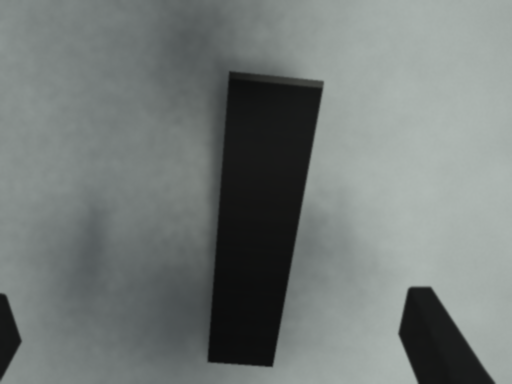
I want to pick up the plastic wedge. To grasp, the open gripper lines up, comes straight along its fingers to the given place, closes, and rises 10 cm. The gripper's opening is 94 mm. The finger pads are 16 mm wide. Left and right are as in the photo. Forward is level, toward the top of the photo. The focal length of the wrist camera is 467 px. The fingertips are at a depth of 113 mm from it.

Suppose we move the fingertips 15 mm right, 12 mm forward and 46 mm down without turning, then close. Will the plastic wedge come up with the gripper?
No

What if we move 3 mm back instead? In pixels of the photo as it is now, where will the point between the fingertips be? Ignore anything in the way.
(211, 326)

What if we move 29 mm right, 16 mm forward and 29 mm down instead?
(312, 225)

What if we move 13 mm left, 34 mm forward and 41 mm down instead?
(178, 160)
